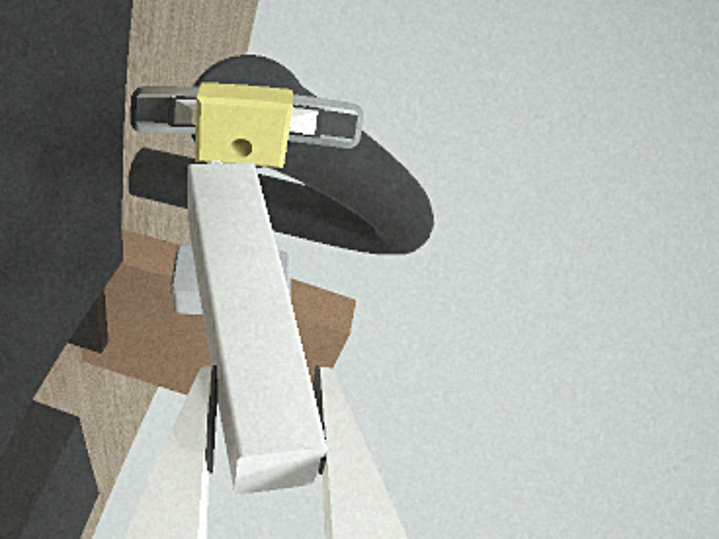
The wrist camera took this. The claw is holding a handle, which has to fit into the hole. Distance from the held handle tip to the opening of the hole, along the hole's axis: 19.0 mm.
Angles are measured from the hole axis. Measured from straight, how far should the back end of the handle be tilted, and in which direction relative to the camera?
4°, away from the camera

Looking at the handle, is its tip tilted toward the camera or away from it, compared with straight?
away

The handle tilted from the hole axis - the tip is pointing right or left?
Left

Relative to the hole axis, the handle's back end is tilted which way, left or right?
Right

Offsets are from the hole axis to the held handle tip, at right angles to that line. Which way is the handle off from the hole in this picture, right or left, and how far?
Left, 7.8 mm

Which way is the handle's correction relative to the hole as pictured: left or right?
Right
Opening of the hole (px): (241, 148)
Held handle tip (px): (215, 170)
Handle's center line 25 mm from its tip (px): (223, 208)
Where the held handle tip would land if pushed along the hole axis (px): (220, 144)
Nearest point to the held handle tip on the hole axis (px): (238, 174)
